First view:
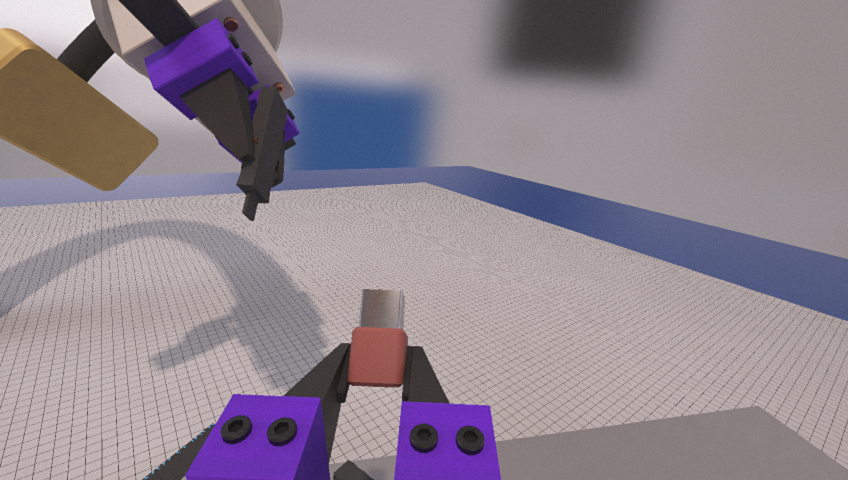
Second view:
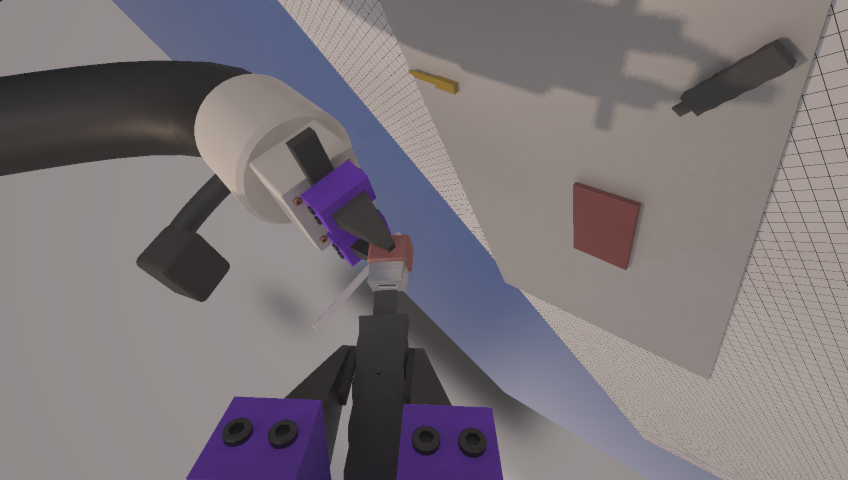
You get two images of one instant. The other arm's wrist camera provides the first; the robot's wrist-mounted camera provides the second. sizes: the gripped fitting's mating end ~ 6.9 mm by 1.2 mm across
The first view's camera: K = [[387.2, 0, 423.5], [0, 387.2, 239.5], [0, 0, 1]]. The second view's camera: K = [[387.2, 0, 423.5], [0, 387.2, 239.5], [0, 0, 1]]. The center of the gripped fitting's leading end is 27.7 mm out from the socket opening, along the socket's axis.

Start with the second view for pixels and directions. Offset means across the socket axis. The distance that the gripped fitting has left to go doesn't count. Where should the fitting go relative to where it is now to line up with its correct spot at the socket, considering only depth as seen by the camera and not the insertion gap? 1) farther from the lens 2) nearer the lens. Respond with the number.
1
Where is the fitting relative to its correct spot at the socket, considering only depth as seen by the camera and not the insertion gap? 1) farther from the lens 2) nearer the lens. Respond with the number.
2
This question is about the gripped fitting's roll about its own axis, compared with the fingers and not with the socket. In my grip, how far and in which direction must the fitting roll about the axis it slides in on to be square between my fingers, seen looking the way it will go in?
8° clockwise
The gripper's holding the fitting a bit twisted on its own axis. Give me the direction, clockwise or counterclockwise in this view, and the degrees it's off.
Counterclockwise, 8°
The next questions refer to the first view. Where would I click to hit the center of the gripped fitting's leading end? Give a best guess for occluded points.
(248, 217)
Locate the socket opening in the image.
(385, 295)
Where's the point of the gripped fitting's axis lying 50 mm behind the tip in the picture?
(274, 101)
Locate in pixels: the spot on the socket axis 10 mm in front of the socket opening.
(387, 261)
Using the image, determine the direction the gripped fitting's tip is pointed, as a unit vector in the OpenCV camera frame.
[-0.04, 0.93, -0.36]
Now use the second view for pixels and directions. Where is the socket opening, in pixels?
(387, 286)
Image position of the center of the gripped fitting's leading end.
(386, 290)
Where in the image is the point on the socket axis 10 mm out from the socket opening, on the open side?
(384, 306)
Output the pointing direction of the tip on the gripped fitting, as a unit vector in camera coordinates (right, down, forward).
[0.00, -0.83, 0.56]
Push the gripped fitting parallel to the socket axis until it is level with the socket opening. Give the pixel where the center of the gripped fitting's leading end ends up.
(395, 217)
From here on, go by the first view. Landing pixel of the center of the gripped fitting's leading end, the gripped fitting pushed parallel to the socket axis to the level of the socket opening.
(232, 297)
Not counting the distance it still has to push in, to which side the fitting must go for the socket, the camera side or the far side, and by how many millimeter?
To the camera side, 30.3 mm.
